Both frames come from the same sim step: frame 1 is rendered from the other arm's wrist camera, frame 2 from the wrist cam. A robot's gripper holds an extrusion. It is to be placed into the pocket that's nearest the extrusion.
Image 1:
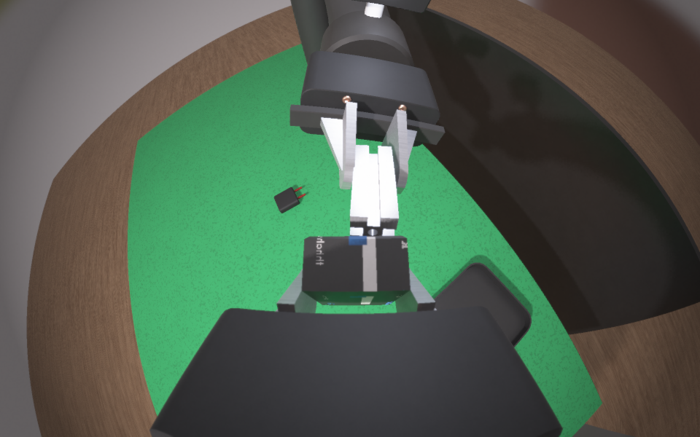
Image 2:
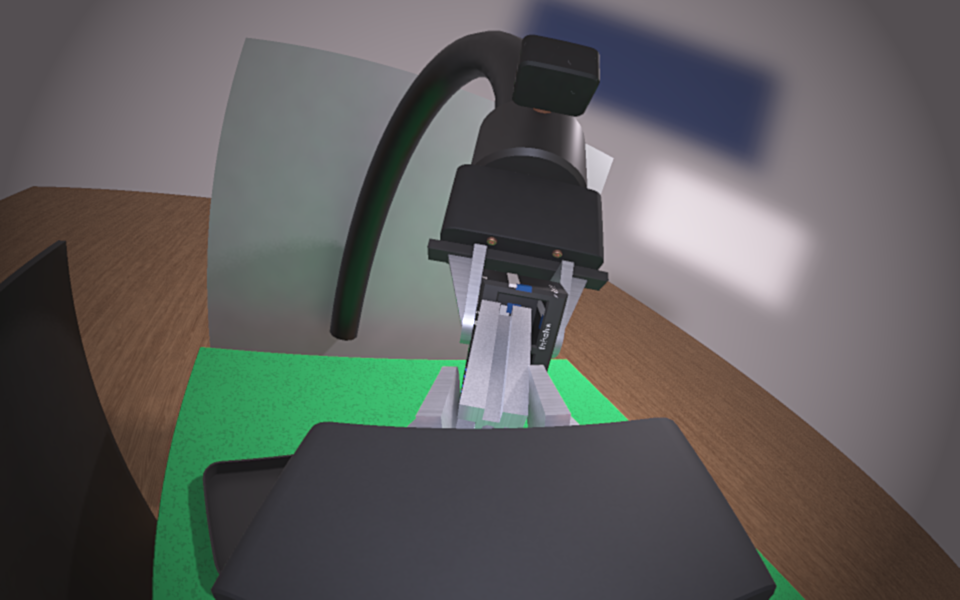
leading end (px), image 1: (372, 232)
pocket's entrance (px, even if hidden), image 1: (356, 246)
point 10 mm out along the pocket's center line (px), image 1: (356, 225)
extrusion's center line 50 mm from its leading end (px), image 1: (372, 163)
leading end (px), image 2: (502, 323)
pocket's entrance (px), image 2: (518, 320)
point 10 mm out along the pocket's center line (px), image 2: (520, 329)
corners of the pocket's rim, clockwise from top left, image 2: (499, 293), (547, 302), (536, 346), (490, 338)
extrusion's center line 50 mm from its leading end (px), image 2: (489, 421)
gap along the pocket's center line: 7 mm
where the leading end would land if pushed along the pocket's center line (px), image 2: (502, 318)
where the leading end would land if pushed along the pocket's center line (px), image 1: (373, 246)
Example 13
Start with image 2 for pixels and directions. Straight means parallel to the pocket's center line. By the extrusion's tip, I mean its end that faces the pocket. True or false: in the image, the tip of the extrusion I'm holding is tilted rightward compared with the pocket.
True
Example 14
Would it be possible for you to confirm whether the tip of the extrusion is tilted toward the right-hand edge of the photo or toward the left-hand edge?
It is tilted toward the right-hand edge.
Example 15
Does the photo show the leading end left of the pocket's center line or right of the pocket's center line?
left
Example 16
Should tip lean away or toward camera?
away
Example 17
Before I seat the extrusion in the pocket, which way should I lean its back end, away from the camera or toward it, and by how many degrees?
Toward the camera, by 16 degrees.
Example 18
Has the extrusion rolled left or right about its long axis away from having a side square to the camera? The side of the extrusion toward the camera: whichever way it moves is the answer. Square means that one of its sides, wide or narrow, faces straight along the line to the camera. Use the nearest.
right
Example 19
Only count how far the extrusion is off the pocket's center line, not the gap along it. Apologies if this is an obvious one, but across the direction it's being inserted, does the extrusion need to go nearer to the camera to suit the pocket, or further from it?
further
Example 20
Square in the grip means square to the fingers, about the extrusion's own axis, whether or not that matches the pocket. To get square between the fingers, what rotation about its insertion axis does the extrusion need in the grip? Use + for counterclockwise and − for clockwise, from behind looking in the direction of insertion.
9°
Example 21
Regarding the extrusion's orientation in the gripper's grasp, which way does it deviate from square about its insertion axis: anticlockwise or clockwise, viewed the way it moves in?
Clockwise
